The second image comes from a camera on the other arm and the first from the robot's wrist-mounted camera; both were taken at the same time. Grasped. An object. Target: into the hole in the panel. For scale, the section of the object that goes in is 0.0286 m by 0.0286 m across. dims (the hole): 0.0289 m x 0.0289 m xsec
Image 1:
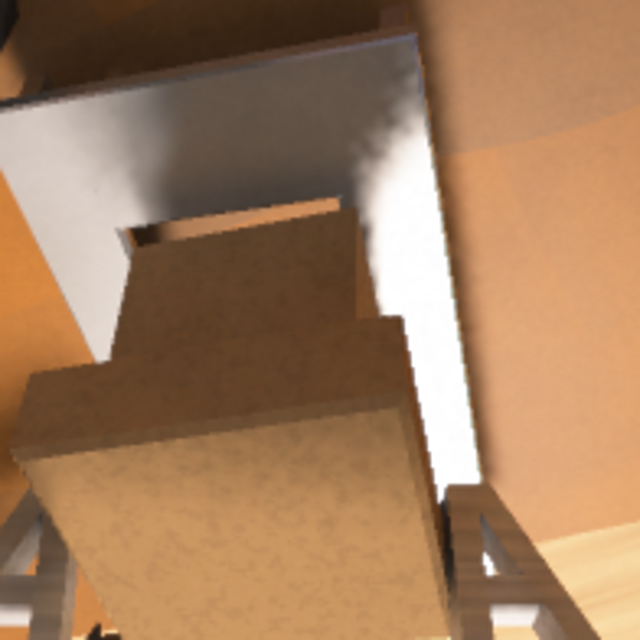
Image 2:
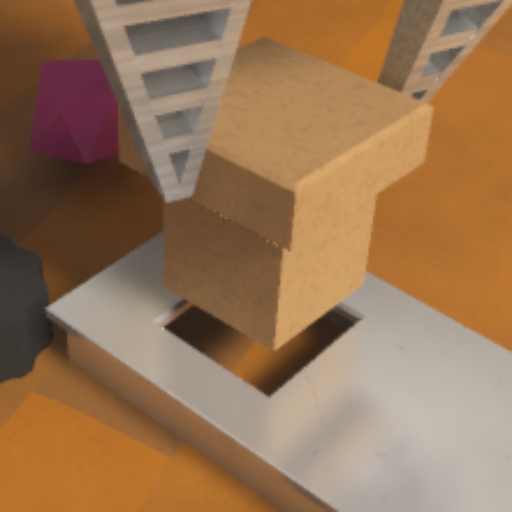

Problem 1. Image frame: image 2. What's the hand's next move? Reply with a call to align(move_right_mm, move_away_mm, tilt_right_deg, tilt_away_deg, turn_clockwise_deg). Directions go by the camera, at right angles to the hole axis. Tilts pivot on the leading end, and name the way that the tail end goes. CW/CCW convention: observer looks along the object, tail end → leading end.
align(-0.5, -3.7, -1, -4, 0)
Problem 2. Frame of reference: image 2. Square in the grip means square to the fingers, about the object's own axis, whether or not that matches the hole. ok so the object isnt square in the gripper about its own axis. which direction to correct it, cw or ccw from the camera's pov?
cw
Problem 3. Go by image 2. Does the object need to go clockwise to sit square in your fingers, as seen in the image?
Yes
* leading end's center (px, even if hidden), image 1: [270, 311]
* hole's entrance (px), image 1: [254, 302]
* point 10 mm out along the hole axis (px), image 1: [246, 352]
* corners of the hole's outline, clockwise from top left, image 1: [122, 232], [337, 201], [375, 367], [187, 386]
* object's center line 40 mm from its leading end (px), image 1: [252, 539]
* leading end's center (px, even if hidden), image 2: [263, 290]
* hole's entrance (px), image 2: [259, 318]
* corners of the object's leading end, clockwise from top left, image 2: [171, 290], [255, 237], [354, 289], [272, 350]
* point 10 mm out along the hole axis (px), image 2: [261, 281]
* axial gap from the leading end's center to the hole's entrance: 0.5 cm
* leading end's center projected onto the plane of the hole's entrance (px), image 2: [262, 306]
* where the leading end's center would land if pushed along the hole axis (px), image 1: [274, 289]
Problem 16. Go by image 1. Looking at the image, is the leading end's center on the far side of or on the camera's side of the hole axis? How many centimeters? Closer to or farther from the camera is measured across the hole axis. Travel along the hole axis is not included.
camera's side, 0.3 cm
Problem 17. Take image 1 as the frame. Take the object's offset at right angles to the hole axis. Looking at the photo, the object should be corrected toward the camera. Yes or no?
No
